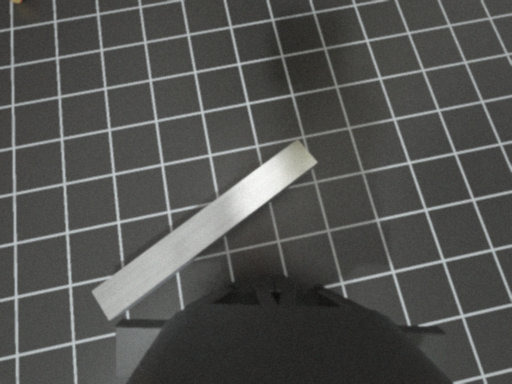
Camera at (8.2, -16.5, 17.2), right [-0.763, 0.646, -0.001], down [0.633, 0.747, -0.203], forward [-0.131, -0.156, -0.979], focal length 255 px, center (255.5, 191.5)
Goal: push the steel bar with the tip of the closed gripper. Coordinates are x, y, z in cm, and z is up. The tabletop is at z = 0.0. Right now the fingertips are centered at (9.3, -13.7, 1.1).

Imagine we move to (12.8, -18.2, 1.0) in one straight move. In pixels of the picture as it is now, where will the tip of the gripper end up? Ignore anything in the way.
(180, 272)

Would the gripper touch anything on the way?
Yes

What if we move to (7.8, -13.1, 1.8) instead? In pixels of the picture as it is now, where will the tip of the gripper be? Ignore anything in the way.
(298, 287)
